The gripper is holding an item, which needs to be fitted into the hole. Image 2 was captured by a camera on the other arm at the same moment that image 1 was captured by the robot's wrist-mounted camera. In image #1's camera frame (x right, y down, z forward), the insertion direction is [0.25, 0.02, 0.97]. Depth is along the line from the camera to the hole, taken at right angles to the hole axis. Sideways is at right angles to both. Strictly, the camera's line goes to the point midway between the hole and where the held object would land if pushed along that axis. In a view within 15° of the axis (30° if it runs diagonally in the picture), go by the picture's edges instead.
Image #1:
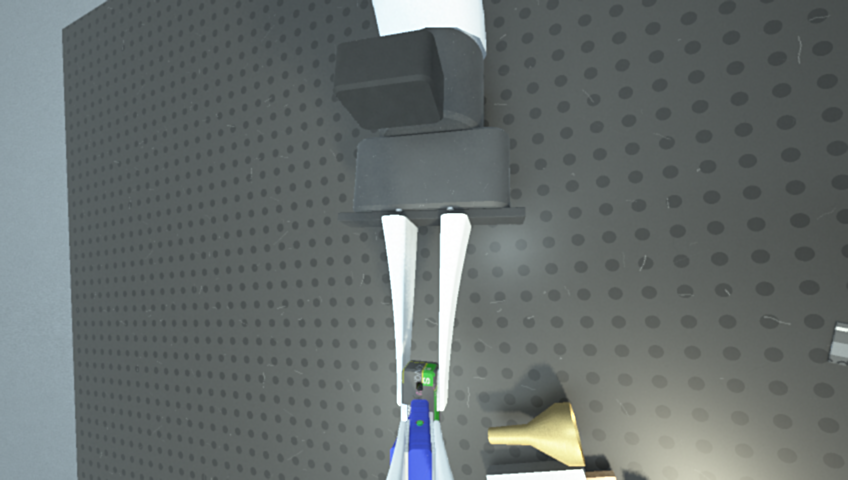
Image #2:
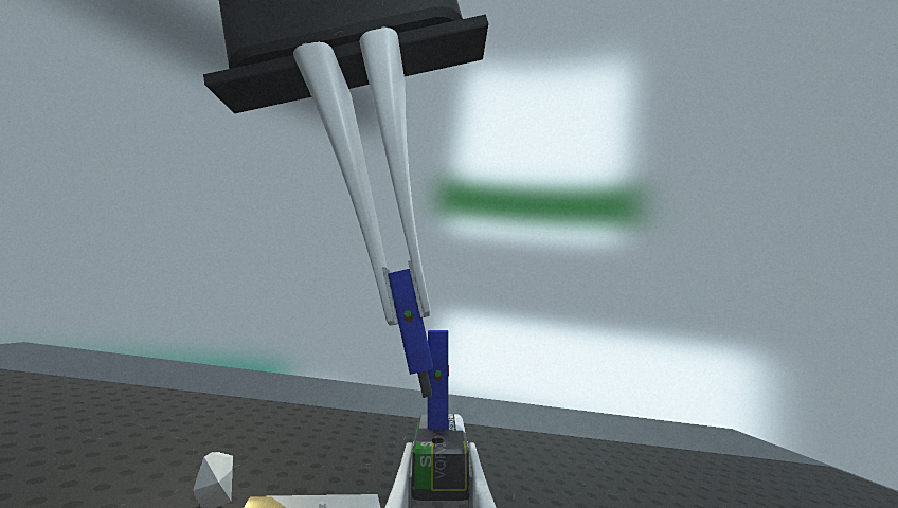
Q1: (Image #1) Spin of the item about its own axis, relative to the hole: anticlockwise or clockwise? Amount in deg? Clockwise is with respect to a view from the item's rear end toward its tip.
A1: Can't tell exactly from this view: somewhere between 25.0° clockwise and 3.0° anticlockwise. I'd look again from closer, or from another side.

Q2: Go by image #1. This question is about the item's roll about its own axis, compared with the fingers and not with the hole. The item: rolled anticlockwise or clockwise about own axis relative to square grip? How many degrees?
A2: Can't tell exactly from this view: somewhere between 17.0° clockwise and 11.0° anticlockwise. A closer look or another angle would help.

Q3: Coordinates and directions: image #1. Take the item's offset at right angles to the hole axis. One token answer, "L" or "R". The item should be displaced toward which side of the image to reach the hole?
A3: L

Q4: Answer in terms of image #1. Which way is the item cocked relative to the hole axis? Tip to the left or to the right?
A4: left
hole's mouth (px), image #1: [419, 386]
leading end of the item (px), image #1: [419, 403]
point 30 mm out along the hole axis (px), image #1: [405, 411]
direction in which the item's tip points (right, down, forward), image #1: [0.01, 0.00, 1.00]
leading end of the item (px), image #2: [427, 395]
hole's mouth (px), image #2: [437, 440]
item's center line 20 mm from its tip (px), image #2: [416, 344]
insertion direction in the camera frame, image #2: [0.00, 0.99, -0.16]
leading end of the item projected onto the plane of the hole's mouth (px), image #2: [427, 438]
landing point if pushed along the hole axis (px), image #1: [426, 390]

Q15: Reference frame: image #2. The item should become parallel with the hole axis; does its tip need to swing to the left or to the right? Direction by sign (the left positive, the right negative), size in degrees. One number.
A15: +13.7

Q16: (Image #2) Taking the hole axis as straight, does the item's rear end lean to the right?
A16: no
